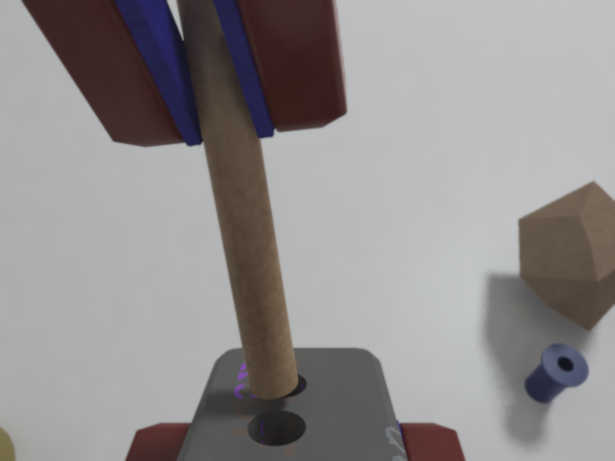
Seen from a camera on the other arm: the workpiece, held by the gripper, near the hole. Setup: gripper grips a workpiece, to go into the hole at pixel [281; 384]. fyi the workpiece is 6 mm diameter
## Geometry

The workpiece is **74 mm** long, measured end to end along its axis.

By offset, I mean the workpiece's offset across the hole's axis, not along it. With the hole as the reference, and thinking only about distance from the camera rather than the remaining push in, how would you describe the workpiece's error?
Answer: Closer to the camera than the target

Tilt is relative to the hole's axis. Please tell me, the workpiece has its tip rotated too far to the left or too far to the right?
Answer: Too far to the right.

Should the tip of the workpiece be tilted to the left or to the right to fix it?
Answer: The tip should be tilted to the left.

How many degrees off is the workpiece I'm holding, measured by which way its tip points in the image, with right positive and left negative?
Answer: 7.5°

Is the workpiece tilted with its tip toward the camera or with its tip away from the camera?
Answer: It's tilted 4.1° with its tip away from the camera.

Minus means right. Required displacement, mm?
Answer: -1 mm

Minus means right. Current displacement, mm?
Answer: 1 mm
